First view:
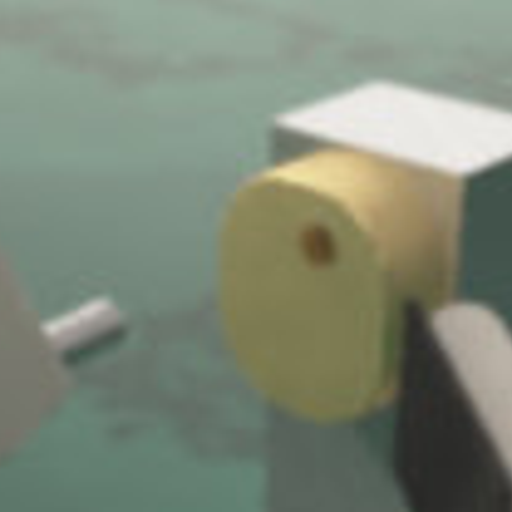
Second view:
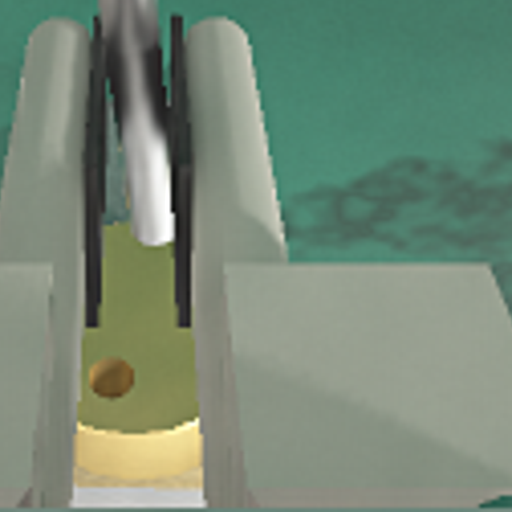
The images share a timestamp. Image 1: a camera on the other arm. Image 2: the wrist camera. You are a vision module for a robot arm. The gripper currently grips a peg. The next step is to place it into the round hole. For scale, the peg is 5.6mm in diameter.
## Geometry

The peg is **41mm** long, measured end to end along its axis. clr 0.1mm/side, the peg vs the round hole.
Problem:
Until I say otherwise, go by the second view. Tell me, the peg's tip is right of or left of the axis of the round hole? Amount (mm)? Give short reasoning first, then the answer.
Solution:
Leading end at (154, 226), round hole at (111, 377)
Gap along the axis ≈ 29.1 mm
Pushed straight in, it lands at (162, 360)
Its miss has a component of 52.3 px right
Scale that way ≈ 7.83 px/mm
Offset = 52.3 / 7.83 = 6.7 mm
=> Right, 6.7 mm
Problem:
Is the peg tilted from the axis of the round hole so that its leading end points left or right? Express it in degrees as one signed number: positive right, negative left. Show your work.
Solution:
Leading end at (154, 226)
30 mm back along its center line: (132, 41)
If it were straight, that would be at (143, 45)
The difference has a component of 10.8 px left
At about 10.2 px/mm, that's 10.8 / 10.2 = 1.1 mm
Its tail end leans asin(1.1 / 30) = 2° that way, so its leading end points right
=> +2
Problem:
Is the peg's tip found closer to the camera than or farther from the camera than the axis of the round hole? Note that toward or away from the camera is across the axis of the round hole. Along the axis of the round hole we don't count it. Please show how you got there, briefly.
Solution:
The second view: leading end at (154, 226), round hole at (111, 377)
The first view: leading end at (111, 322), round hole at (317, 246)
Let g be the gap along the axis, d the offset away from the second view's camera, and s the offset to the right in the second view
s ≈ 6.7 mm
In the second view it looks 16.0 mm out along the axis: 0.5 g + 0.86 d - 0.03 s = 16.0
In the first view it looks -1.2 mm across the axis (down is positive): 0.91 d - 0.42 s = -1.2
Solving: g = 29.4 mm, d = 1.8 mm
=> Farther
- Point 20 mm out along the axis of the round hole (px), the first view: (206, 293)
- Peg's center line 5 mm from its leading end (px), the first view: (81, 337)
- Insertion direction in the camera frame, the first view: [0.74, -0.32, 0.59]
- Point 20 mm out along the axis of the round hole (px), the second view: (101, 290)
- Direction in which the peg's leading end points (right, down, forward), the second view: [0.08, 0.67, 0.74]
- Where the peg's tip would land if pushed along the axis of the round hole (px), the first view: (277, 252)
